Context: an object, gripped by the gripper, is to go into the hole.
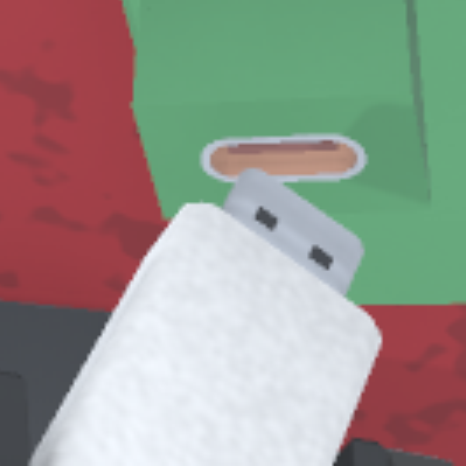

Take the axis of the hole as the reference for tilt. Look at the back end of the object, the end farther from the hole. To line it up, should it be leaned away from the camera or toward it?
Away
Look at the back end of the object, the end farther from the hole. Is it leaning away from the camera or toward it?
Toward it
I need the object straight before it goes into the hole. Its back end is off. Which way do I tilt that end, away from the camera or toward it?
Away from the camera.
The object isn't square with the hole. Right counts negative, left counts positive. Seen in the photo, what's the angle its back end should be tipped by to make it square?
-19°
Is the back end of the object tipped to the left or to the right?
left
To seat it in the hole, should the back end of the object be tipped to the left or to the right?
right
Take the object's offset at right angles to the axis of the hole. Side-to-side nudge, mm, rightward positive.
-1 mm
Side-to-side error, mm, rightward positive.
1 mm
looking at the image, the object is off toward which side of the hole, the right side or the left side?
the right side
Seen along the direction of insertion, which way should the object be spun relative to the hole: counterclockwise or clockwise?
It should be spun counterclockwise.
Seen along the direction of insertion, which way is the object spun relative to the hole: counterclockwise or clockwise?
It's spun clockwise.
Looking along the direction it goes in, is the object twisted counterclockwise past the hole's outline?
No.
